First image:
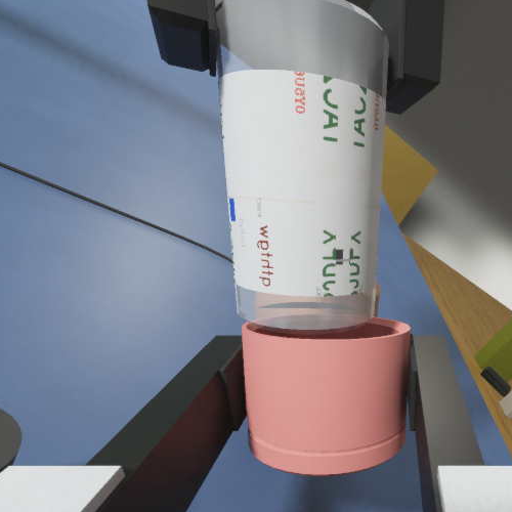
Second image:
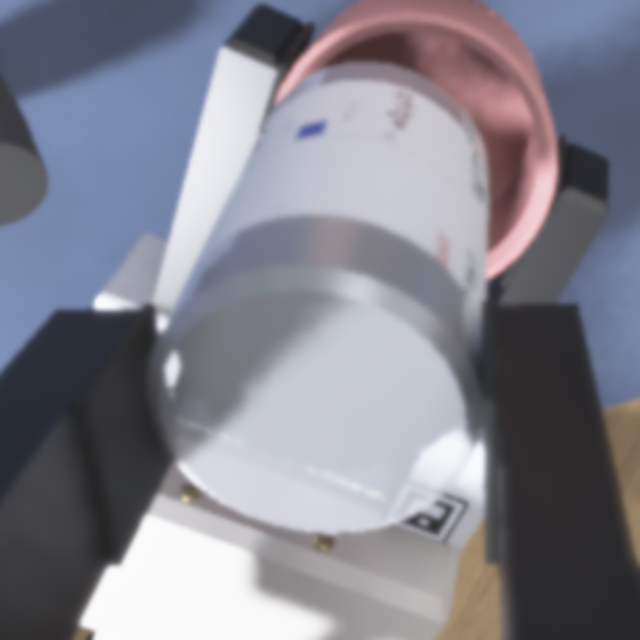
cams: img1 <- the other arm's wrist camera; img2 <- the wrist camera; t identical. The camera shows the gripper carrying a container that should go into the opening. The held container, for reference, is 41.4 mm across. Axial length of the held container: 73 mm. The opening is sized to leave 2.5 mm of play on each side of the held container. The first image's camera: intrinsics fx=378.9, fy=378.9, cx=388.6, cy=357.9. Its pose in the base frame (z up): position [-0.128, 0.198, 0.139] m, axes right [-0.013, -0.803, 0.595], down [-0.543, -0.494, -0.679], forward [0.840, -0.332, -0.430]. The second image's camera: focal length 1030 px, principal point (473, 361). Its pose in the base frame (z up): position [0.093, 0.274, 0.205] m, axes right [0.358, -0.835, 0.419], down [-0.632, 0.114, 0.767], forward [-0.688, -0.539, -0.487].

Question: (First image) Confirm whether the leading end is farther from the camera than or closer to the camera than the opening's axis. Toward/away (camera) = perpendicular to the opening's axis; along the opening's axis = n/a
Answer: Closer
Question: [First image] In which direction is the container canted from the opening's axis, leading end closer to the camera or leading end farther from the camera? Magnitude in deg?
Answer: 8° farther
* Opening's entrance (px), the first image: (328, 324)
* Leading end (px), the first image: (308, 315)
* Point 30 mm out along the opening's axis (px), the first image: (328, 227)
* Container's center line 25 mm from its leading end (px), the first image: (307, 232)
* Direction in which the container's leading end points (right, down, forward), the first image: [-0.07, 0.93, 0.37]
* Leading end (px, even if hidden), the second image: (373, 171)
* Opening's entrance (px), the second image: (411, 164)
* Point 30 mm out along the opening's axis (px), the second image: (401, 217)
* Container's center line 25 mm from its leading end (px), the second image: (357, 236)
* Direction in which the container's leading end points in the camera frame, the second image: [0.02, -0.57, 0.82]
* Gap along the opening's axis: 3.1 mm
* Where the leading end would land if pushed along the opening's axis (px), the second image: (375, 166)
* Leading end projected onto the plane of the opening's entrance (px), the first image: (308, 325)
